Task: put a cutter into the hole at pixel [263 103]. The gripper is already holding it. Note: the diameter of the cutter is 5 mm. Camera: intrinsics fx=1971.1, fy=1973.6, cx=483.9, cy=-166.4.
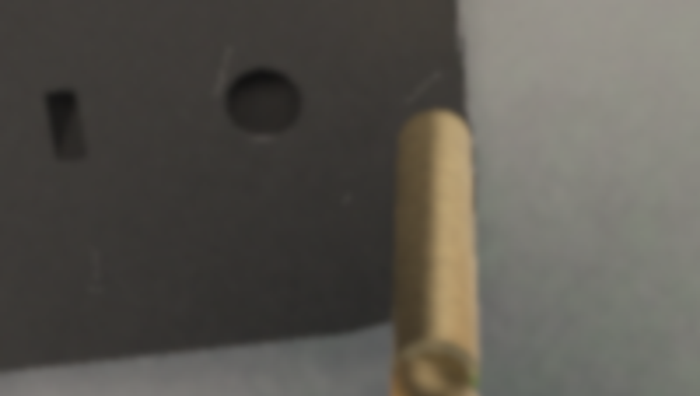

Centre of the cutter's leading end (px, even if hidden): (434, 140)
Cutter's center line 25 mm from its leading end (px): (435, 342)
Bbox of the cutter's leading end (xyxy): [406, 114, 463, 165]
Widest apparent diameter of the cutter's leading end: 57 px
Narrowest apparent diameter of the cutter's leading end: 51 px
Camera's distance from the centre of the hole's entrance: 14.6 cm
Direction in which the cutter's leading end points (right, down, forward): [-0.02, -0.32, 0.95]
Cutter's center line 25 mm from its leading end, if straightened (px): (442, 341)
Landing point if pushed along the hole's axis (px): (433, 100)
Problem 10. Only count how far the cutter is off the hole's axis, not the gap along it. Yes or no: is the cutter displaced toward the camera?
Yes
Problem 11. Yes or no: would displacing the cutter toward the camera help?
No
